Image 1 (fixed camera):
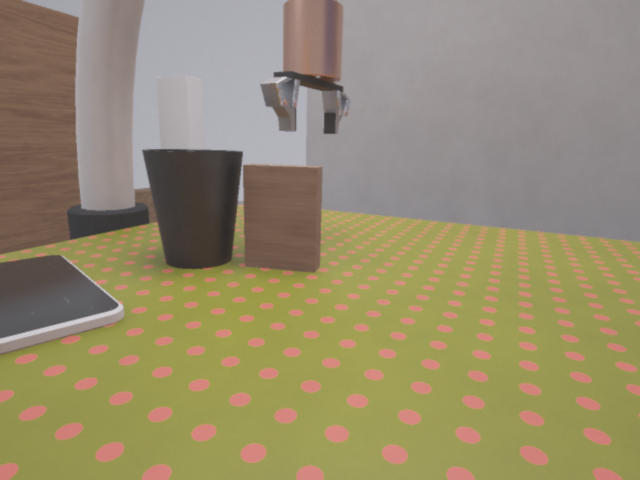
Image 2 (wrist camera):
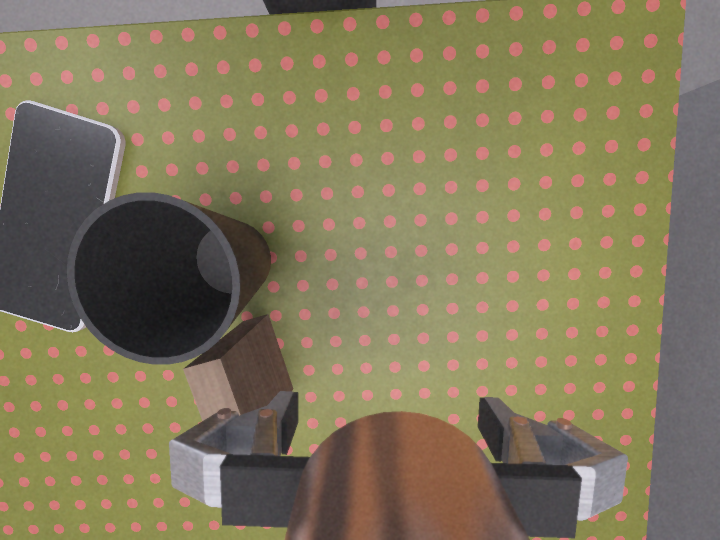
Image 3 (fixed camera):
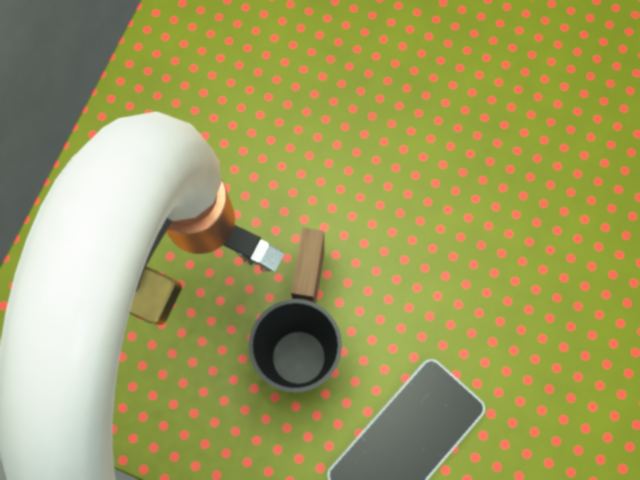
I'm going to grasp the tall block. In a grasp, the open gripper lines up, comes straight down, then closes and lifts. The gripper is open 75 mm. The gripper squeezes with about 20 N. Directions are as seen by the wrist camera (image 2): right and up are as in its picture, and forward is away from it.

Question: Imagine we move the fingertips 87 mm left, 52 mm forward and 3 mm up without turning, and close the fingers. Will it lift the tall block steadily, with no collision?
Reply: Yes

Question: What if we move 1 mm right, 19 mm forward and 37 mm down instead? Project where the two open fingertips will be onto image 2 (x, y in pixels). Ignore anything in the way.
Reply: (308, 469) and (467, 474)

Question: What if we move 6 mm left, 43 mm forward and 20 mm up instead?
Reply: (302, 338) and (440, 342)

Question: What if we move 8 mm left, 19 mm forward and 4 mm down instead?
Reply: (289, 398) and (447, 403)

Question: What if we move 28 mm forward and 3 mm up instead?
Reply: (308, 378) and (459, 382)

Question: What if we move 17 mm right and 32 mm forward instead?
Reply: (343, 382) and (490, 386)

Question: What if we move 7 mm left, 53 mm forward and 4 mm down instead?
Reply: (303, 377) and (434, 381)

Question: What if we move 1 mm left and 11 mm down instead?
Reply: (296, 433) and (475, 439)

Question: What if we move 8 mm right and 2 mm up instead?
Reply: (318, 402) and (498, 408)
